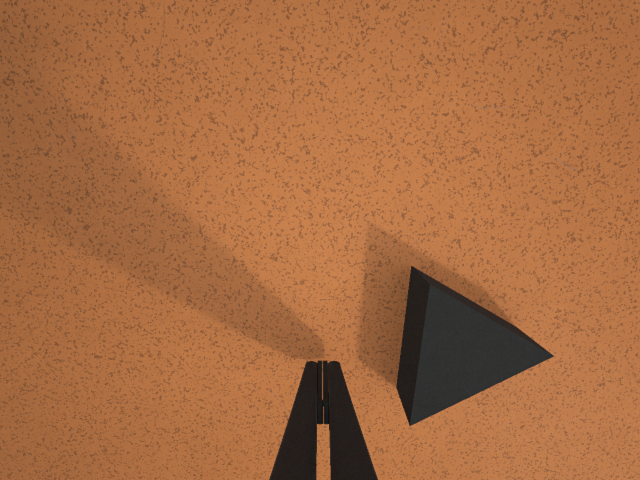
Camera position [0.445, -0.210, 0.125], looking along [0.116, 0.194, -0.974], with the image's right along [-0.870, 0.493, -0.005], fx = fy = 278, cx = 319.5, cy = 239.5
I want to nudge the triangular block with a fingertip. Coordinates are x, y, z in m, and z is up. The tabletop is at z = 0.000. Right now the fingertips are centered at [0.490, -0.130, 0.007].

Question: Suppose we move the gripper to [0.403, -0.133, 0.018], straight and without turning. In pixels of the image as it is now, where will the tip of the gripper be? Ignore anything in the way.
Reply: [503, 292]

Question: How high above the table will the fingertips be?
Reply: 0.018 m

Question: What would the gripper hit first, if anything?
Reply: The triangular block

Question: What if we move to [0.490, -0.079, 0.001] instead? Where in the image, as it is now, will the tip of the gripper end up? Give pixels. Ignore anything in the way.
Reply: [367, 431]

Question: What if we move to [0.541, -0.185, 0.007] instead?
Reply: [172, 326]
